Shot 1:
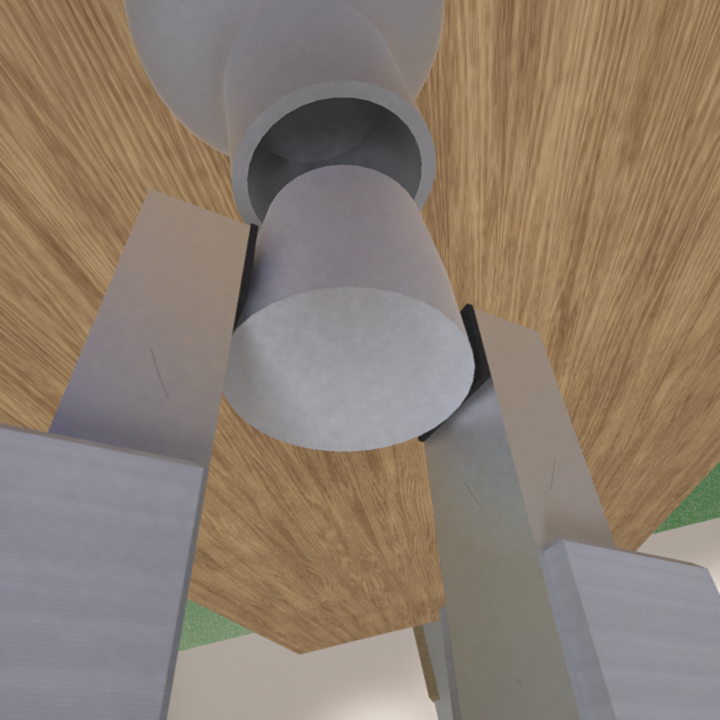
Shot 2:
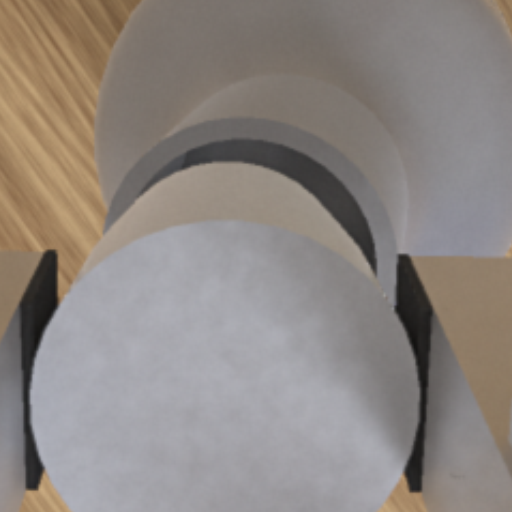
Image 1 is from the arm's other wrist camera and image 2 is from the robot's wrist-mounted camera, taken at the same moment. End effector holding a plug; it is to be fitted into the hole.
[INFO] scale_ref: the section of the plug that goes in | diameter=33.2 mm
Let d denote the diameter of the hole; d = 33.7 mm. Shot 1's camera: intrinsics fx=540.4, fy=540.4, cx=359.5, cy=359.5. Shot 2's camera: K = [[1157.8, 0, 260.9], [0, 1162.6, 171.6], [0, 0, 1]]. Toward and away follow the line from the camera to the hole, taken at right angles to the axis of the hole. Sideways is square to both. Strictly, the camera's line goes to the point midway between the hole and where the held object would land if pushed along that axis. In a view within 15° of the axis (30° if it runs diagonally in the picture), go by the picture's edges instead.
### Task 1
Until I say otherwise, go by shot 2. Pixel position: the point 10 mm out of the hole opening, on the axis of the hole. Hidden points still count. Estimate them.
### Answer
x=233, y=291
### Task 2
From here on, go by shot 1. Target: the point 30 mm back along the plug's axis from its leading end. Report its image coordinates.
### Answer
x=347, y=362
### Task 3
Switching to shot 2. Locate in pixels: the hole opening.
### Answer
x=247, y=266
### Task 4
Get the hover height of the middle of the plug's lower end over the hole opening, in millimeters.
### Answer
13.0 mm
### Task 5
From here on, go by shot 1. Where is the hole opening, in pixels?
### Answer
x=336, y=184
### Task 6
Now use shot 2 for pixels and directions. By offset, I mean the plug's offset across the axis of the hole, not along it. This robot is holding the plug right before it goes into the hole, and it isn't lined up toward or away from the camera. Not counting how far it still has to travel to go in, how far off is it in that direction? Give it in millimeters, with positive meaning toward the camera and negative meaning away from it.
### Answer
+2.2 mm
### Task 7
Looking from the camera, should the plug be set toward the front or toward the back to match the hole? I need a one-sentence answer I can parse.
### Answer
It should be set toward the back.
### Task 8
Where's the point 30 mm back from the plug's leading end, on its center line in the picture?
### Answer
x=225, y=389
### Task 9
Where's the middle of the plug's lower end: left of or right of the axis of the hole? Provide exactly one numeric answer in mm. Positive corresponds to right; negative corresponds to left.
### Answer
-1.3
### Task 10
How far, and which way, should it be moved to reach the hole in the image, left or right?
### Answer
1.3 mm right
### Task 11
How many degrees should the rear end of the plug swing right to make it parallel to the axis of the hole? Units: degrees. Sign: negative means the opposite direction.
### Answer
-9
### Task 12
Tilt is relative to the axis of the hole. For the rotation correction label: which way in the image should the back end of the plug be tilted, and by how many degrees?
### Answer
Left, 9°
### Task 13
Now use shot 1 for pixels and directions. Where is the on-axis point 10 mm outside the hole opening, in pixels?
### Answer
x=345, y=217
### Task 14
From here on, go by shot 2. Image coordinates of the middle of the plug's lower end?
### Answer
x=227, y=279
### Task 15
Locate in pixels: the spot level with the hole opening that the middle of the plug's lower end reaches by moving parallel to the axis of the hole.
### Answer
x=245, y=247
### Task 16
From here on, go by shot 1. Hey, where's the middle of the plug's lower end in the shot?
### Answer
x=343, y=238
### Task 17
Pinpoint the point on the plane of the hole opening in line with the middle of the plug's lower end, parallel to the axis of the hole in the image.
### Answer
x=332, y=195
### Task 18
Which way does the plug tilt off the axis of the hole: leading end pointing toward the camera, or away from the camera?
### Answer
away
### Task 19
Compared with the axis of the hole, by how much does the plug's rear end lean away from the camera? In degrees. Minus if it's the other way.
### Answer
-7
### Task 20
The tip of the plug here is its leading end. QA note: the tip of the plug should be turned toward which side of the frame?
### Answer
Left
